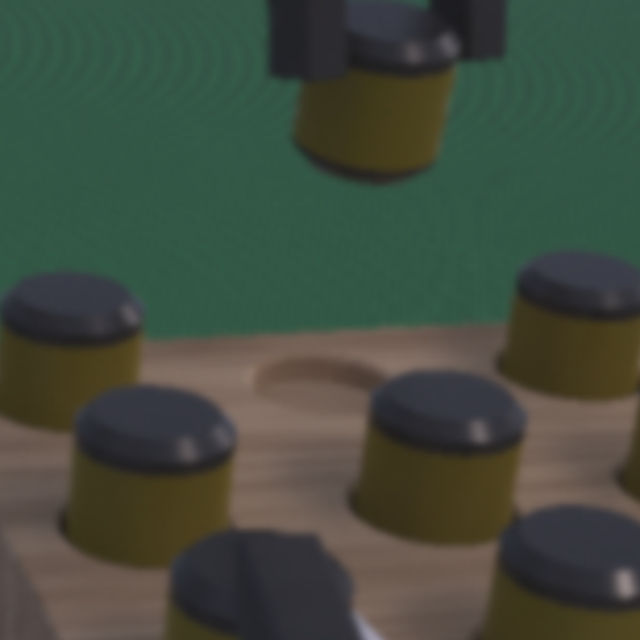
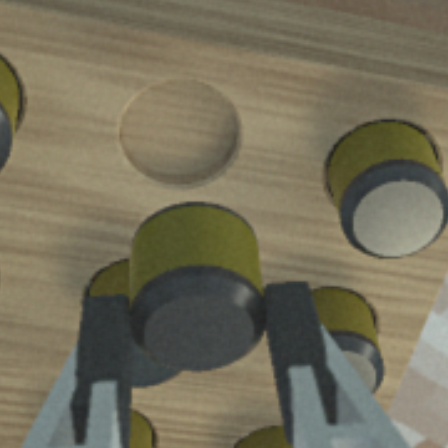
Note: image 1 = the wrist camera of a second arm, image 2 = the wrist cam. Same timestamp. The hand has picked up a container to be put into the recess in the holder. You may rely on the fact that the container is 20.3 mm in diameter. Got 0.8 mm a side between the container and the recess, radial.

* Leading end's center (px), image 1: x=361, y=160
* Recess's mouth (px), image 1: x=325, y=384
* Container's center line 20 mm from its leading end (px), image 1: x=388, y=22
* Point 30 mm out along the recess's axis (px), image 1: x=350, y=188
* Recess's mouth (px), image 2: x=179, y=136
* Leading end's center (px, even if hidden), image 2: x=194, y=243
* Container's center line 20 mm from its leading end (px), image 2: x=199, y=331
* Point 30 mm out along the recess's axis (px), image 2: x=185, y=228
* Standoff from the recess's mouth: 34.1 mm
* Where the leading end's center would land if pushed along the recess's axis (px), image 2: x=186, y=136
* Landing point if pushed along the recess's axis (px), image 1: x=332, y=383
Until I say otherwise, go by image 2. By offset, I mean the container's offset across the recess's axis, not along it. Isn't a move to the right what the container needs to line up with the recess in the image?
No
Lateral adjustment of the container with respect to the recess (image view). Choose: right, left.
Left
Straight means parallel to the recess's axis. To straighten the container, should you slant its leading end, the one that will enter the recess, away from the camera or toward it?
away
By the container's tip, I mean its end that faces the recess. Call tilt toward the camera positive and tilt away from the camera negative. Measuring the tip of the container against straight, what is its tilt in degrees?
+6°
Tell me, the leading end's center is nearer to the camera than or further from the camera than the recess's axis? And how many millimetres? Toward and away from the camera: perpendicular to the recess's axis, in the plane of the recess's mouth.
Further, 0.1 mm
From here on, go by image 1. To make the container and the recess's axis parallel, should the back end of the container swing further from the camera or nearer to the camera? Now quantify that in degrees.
Further, 5°
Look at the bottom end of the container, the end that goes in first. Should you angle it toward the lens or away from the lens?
toward
